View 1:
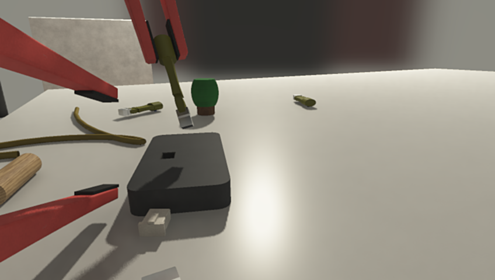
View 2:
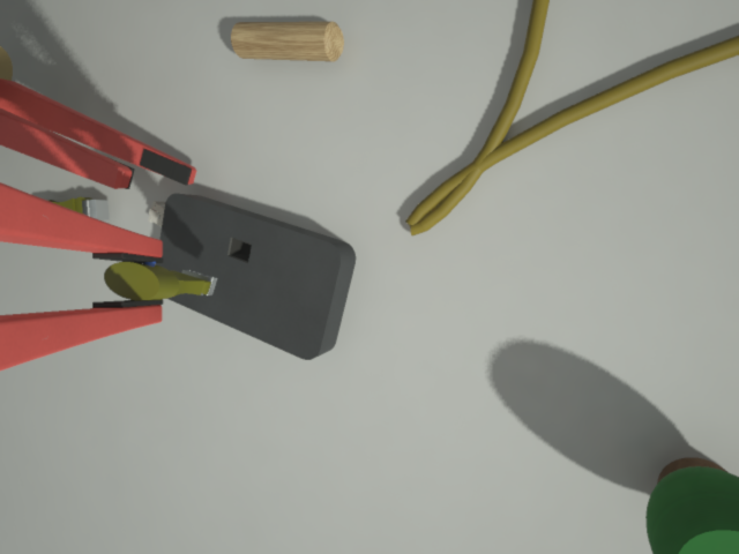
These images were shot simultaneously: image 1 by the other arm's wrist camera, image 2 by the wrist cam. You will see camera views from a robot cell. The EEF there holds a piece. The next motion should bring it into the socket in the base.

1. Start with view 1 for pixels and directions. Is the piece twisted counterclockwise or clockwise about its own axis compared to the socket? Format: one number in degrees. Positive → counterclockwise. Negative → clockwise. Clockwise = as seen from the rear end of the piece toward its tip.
0
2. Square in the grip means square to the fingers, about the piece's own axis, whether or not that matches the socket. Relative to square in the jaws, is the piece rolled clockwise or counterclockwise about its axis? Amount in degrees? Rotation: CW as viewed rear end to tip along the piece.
clockwise, 18 degrees
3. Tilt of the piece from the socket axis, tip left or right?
right
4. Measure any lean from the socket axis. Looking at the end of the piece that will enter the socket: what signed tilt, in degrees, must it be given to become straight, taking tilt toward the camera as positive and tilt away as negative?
-23°
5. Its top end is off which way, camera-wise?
Away from the camera.
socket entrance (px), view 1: (167, 155)
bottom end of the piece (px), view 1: (187, 126)
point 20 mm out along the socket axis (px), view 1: (165, 128)
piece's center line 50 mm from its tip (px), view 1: (167, 60)
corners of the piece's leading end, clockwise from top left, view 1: (181, 127), (192, 124), (193, 126), (183, 129)
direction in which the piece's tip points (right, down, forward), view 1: [0.29, 0.96, -0.04]
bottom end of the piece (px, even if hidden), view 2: (203, 282)
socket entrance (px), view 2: (239, 250)
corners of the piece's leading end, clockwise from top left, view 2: (194, 271), (217, 278), (212, 294), (189, 287)
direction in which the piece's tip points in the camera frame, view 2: [0.00, 0.02, 1.00]
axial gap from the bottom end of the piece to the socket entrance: 20.6 mm
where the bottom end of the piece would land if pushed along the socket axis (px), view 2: (233, 278)
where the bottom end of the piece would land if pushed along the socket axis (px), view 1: (189, 154)
